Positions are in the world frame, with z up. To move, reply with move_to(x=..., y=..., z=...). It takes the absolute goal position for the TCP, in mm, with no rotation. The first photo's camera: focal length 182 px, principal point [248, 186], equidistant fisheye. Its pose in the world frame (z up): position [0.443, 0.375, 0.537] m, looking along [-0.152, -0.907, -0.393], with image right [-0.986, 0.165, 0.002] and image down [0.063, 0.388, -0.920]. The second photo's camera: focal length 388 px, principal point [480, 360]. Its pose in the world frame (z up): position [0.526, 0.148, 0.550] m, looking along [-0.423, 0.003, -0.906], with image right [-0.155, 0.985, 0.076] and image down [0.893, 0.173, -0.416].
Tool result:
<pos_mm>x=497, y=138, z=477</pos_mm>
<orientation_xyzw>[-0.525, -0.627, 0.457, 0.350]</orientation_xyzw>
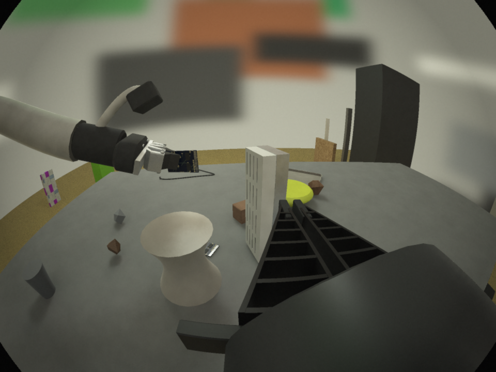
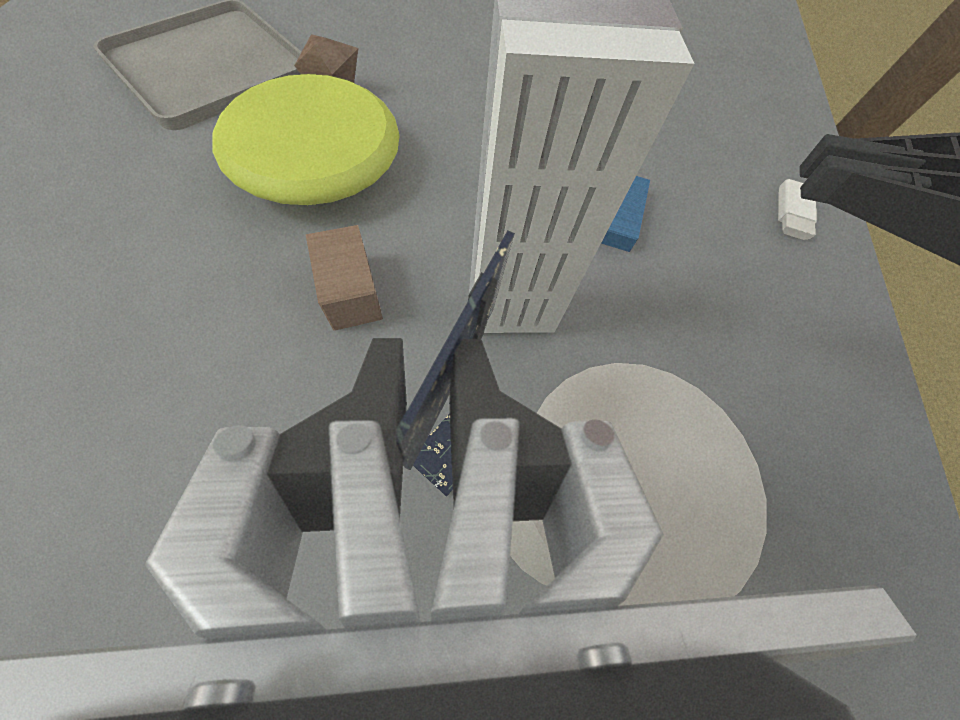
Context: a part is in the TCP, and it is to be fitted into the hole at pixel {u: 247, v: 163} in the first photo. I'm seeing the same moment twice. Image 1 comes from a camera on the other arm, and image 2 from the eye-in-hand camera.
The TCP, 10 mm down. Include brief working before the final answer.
Now at x=497, y=138, z=477
Move by x=0, y=0, z=-10
x: 497 + 0 = 497
y: 138 + 0 = 138
z: 477 - 10 = 467
=> move_to(x=497, y=138, z=467)
